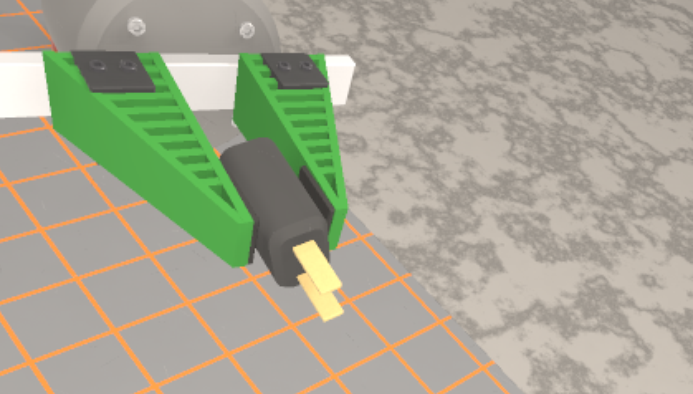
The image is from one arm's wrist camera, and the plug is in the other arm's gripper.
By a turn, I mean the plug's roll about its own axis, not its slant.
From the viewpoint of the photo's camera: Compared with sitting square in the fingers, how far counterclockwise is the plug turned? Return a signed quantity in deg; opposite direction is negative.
+16

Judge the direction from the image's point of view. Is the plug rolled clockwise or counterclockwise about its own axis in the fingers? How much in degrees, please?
16° counterclockwise

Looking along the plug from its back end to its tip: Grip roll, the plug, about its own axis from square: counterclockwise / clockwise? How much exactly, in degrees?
16° clockwise
